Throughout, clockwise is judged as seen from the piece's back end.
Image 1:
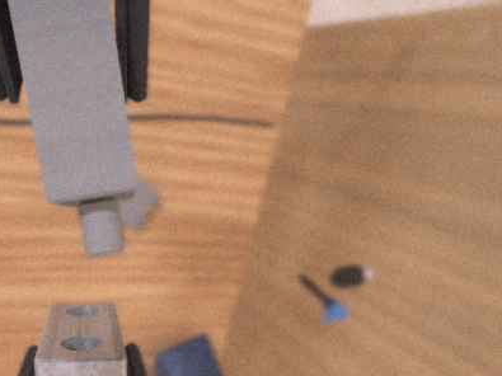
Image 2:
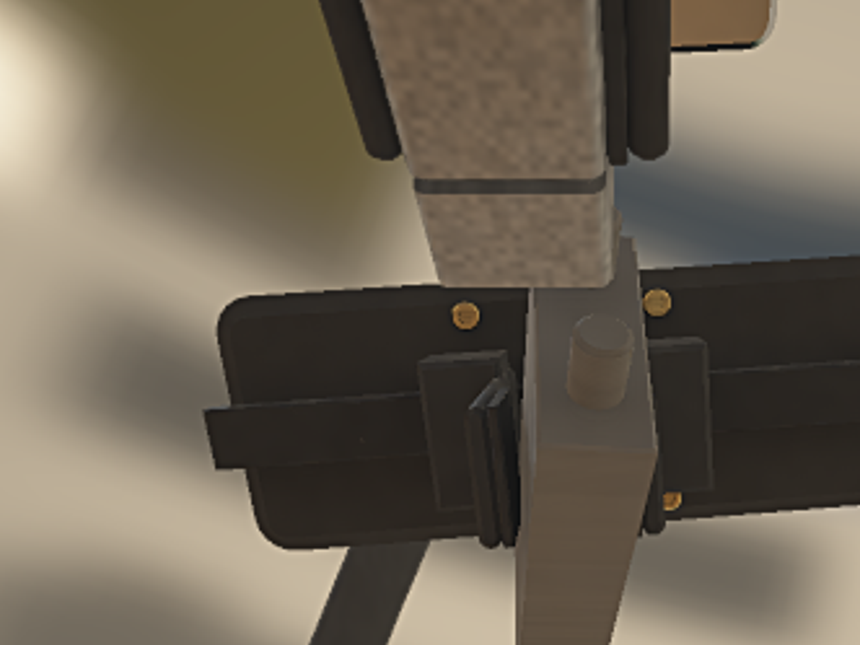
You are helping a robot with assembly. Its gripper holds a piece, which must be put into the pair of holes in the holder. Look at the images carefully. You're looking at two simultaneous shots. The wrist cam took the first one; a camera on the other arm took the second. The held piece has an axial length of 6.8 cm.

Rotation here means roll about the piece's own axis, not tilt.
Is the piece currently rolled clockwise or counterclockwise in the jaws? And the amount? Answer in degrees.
Counterclockwise, 1°
